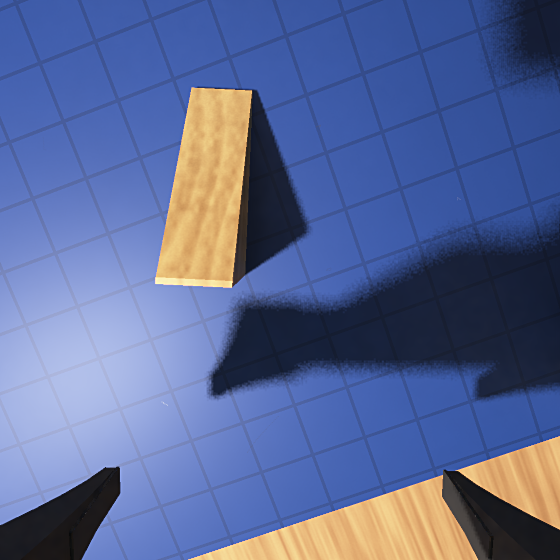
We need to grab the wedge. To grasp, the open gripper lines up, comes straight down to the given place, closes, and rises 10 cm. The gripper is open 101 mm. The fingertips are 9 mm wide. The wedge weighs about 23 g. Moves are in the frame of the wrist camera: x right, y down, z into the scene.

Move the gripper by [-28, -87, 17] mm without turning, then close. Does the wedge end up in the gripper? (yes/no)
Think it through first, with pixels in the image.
Open fingertips: [62, 211] and [345, 213]
Their height above the table: 18 mm
Way in: clear.
The fingers overlap it by 15 mm from their tips.
Width at the pads: 23 mm
Once gripped, the pads press on it head-on.
Weight: about 23 g
Center of mass: [212, 208], 2 mm horizontally from the middle of where it's gripped
The pads can hold that.
Answer: yes

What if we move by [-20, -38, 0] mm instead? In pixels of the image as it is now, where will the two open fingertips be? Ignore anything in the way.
[57, 358] and [379, 360]

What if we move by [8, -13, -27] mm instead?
[107, 482] and [519, 486]

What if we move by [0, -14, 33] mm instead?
[153, 403] and [408, 405]
